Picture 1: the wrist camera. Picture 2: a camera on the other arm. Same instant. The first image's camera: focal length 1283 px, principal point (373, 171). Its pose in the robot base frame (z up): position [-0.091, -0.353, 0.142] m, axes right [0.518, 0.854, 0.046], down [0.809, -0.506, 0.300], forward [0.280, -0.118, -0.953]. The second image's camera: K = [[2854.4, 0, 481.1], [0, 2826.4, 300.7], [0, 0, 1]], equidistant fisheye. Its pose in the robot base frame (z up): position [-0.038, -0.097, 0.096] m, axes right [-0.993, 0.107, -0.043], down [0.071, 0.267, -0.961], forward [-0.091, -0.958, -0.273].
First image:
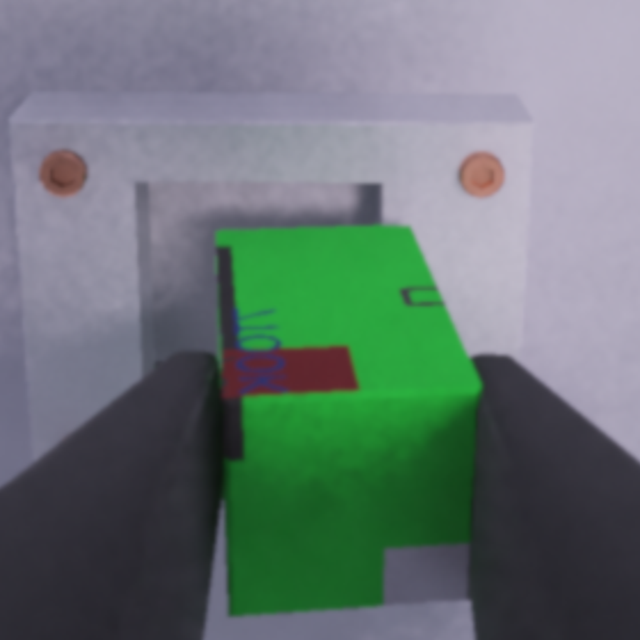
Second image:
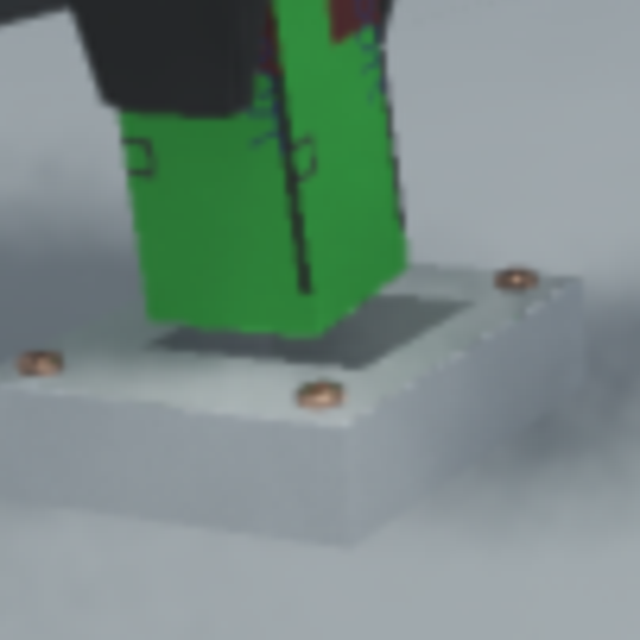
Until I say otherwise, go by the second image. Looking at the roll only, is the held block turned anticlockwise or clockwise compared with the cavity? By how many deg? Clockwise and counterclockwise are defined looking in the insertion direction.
0 degrees
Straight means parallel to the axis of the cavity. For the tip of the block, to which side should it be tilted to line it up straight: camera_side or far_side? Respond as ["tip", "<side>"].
["tip", "camera_side"]
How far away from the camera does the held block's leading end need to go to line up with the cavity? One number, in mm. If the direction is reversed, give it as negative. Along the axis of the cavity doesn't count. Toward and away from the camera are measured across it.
+4.8
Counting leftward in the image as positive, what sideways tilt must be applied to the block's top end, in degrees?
-4°
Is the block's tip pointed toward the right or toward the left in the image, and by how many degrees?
Toward the right, 4°
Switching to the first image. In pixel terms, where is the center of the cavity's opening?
(260, 296)
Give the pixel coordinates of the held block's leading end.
(313, 314)
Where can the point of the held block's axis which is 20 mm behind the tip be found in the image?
(332, 408)
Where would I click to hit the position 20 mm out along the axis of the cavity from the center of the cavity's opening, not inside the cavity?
(252, 380)
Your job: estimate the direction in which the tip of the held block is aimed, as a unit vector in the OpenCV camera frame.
[-0.13, -0.32, 0.94]
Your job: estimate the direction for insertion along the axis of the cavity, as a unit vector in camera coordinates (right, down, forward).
[-0.05, -0.30, 0.95]
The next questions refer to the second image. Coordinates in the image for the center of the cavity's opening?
(312, 324)
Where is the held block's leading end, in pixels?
(281, 298)
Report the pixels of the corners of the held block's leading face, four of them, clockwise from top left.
(154, 324), (248, 262), (405, 272), (317, 336)
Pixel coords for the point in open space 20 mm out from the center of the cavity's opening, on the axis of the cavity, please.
(300, 141)
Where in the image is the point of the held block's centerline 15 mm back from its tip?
(262, 161)
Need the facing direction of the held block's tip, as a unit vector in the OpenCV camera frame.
[0.10, 0.94, 0.34]
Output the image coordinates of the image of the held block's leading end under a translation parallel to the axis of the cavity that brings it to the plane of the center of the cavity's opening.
(283, 338)
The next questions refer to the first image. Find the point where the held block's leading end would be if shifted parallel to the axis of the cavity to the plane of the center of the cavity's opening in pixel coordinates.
(313, 298)
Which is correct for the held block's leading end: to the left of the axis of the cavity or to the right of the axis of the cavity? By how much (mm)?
right, 5.7 mm
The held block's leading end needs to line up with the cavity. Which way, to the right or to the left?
left
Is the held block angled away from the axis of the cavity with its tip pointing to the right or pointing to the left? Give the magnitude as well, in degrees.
left, 5 degrees
